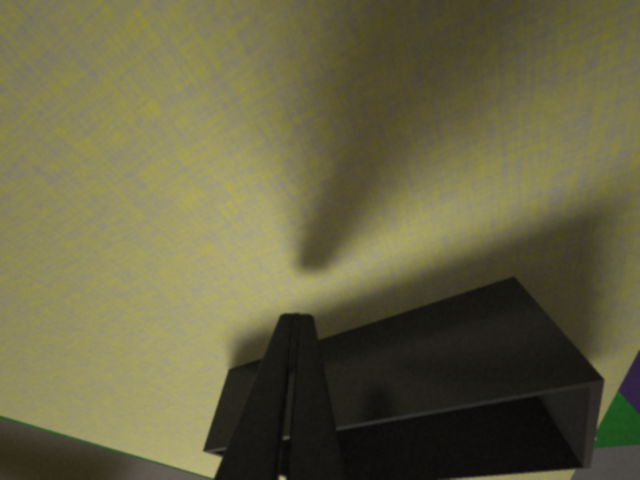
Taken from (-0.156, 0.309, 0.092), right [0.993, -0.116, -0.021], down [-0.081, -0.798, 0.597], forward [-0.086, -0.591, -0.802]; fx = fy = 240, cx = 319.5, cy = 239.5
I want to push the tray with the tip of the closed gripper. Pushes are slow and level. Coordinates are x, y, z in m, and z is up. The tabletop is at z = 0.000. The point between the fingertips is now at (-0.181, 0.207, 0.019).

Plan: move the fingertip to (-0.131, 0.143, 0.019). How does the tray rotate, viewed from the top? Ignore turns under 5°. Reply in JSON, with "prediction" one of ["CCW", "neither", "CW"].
{"prediction": "CW"}

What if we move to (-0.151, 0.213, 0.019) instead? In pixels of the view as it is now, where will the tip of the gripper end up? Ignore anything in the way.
(356, 306)

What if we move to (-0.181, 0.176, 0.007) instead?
(307, 331)
